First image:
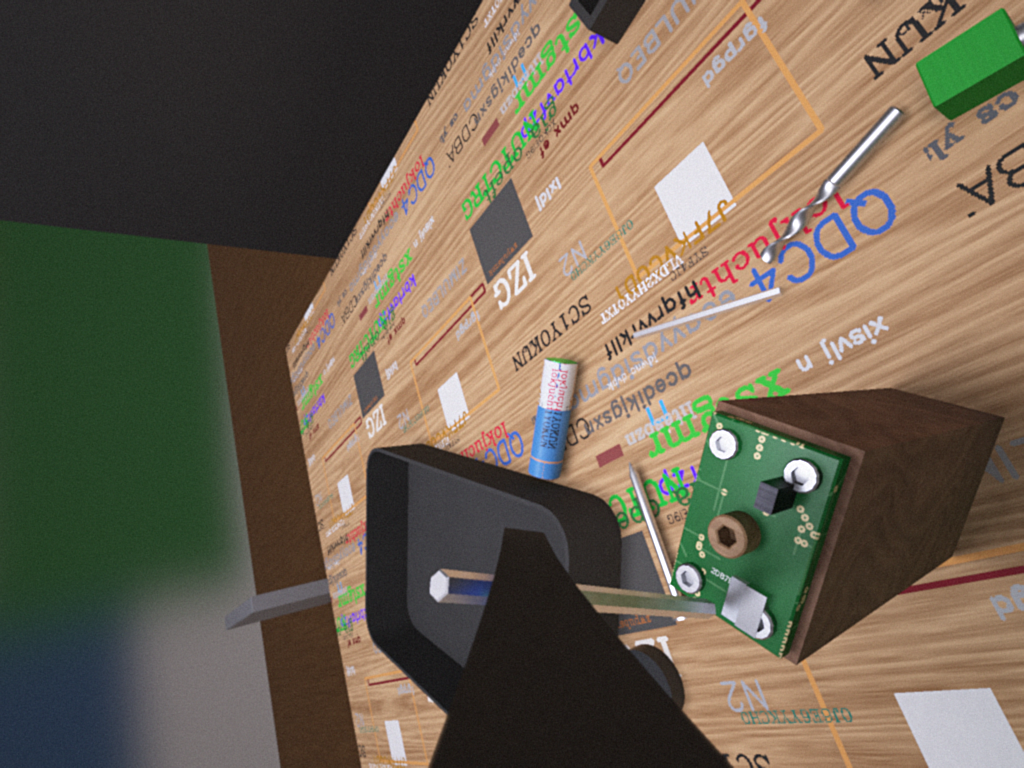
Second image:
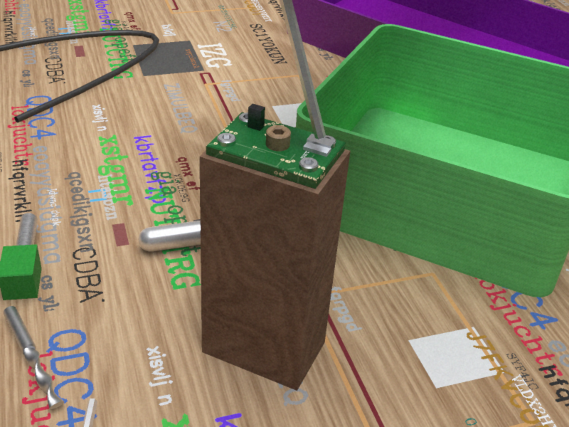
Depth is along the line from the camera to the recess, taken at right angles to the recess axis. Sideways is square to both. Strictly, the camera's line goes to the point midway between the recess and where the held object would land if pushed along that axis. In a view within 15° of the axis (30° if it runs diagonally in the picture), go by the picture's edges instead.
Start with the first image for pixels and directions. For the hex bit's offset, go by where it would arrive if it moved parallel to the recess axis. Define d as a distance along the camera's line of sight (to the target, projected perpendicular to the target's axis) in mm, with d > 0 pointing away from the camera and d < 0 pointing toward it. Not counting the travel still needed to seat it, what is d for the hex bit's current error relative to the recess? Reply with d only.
11.0
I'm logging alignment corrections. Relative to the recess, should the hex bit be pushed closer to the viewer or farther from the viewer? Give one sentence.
It should be pushed closer to the viewer.
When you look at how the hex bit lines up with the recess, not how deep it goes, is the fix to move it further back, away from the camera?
No
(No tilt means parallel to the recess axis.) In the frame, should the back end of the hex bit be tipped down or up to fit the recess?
down
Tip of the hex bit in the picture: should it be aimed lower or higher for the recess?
higher
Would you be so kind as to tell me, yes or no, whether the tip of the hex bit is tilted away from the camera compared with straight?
Yes
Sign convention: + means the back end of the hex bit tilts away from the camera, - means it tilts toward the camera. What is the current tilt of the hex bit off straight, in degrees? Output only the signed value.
-15
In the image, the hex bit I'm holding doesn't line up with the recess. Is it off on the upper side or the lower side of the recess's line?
lower
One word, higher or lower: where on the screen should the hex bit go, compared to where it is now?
higher
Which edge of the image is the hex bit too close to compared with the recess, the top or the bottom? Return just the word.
bottom
